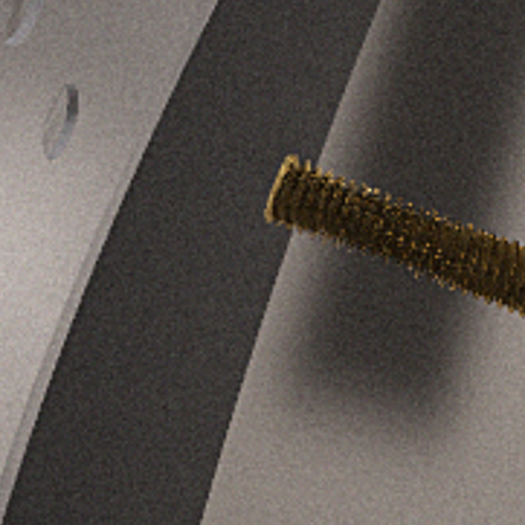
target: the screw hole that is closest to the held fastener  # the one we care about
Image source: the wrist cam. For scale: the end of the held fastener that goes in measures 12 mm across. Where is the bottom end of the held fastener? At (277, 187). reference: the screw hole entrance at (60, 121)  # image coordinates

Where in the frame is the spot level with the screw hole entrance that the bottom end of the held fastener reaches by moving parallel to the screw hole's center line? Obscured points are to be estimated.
(68, 125)
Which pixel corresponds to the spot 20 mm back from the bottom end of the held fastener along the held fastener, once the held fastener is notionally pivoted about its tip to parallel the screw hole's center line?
(395, 221)
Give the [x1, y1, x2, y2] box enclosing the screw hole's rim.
[42, 83, 78, 160]
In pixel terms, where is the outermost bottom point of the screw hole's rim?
(50, 160)
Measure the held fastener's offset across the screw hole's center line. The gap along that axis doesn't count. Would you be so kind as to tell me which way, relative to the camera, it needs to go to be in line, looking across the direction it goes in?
Toward the camera
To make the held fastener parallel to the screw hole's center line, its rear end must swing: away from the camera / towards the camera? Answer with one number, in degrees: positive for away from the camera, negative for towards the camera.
-3
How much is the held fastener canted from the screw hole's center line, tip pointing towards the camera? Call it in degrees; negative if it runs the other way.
3
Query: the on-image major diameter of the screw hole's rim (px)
79
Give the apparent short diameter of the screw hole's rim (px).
30
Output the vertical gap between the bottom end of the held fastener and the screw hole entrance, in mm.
38.3
